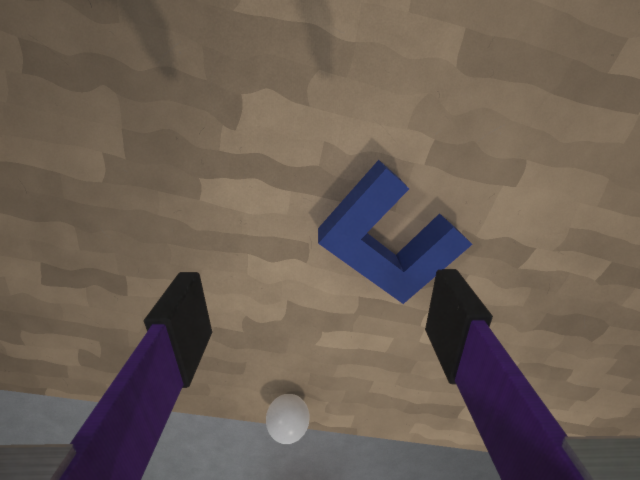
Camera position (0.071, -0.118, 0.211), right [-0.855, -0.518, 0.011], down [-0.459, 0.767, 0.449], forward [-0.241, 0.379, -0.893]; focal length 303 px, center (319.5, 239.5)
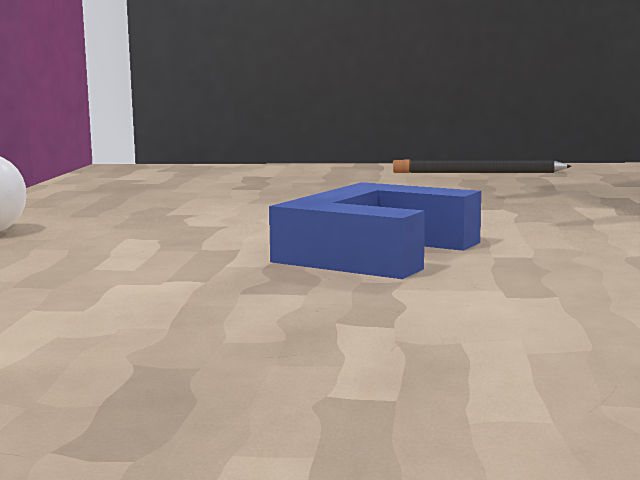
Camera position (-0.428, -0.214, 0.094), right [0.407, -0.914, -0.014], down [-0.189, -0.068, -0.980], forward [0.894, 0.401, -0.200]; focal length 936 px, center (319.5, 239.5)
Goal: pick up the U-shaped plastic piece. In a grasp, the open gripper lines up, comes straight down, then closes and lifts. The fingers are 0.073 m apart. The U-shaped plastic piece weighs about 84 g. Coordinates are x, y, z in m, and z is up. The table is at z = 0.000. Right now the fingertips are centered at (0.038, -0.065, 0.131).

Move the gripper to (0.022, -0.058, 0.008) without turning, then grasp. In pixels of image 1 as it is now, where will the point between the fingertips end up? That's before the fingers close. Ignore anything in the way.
(331, 208)

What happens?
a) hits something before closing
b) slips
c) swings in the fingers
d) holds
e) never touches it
a

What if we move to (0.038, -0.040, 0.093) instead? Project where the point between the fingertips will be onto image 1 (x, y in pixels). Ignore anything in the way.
(291, 287)

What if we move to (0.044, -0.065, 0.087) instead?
(306, 235)
